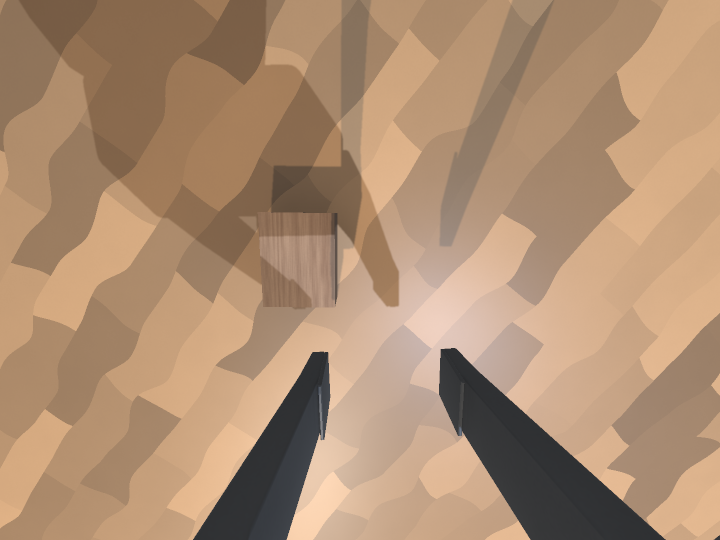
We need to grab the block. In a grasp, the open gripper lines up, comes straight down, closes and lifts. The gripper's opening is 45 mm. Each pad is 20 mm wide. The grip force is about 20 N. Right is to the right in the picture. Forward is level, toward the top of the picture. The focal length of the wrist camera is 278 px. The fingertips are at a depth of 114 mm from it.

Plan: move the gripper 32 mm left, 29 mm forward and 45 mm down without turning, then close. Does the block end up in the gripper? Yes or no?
No

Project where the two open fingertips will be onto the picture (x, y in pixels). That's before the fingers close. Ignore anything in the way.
(276, 279) and (359, 277)

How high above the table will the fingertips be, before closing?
5 mm
